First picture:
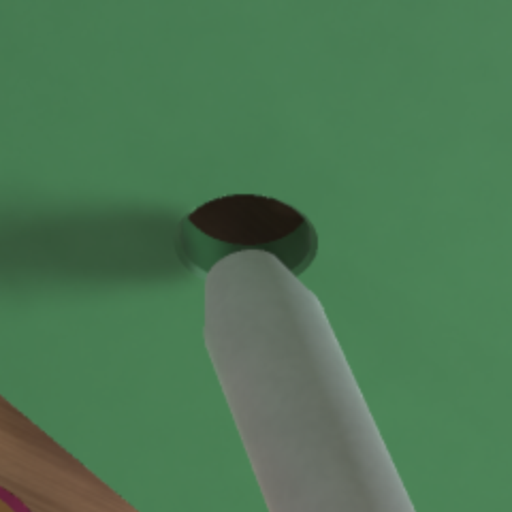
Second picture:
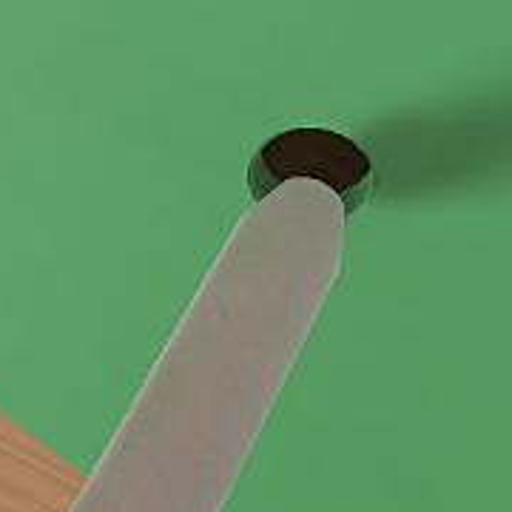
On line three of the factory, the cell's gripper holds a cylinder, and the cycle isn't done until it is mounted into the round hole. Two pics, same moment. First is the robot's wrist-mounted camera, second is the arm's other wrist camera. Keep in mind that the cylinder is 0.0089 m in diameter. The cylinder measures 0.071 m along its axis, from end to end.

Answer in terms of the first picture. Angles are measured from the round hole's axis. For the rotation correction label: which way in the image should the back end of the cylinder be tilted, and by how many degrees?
Left, 15°
